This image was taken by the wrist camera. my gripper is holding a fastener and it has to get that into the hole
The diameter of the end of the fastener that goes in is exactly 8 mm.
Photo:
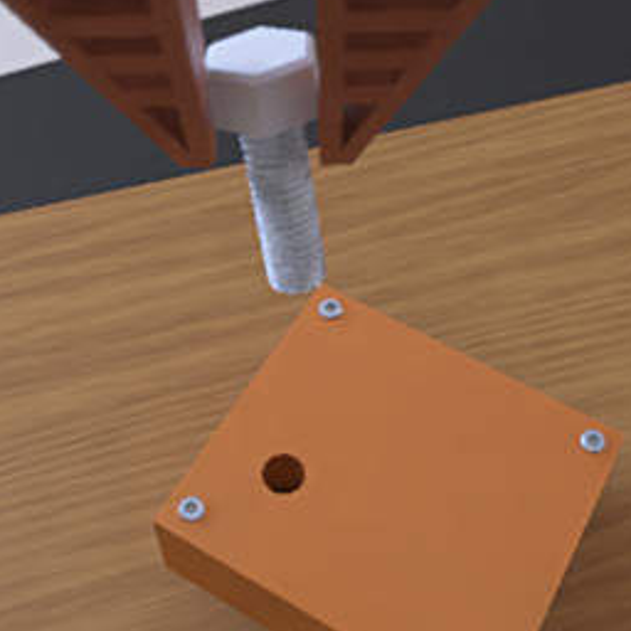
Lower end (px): (297, 276)
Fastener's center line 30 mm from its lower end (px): (261, 72)
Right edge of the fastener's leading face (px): (326, 274)
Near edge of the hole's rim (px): (283, 494)
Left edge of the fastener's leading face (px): (269, 279)
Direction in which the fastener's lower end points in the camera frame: [0.13, 0.76, 0.63]
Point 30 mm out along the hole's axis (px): (284, 403)
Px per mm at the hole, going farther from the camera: 4.6
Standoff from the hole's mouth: 73.4 mm
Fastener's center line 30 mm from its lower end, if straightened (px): (303, 118)
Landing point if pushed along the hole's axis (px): (290, 490)
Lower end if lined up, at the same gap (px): (287, 255)
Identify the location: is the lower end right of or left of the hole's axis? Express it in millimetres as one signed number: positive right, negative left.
1.5
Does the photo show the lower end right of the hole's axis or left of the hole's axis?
Right
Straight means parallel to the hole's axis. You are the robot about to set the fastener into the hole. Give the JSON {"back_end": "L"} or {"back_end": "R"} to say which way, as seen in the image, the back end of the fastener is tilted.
{"back_end": "L"}
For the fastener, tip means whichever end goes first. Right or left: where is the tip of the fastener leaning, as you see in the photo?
right
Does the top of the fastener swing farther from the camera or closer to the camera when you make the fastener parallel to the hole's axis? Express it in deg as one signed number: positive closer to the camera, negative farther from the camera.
17
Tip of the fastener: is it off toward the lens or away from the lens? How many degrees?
Toward the lens, 17°
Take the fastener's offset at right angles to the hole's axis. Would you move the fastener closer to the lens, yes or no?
No
